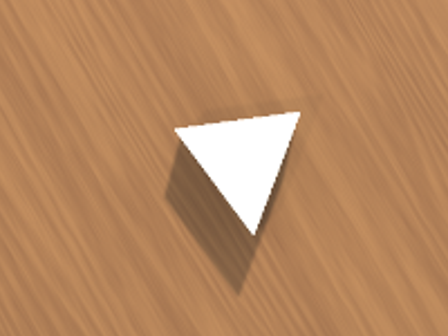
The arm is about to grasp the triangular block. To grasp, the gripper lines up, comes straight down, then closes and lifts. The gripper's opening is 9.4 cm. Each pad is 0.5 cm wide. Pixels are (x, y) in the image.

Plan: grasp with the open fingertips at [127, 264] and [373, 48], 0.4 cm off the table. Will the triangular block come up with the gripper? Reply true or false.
true
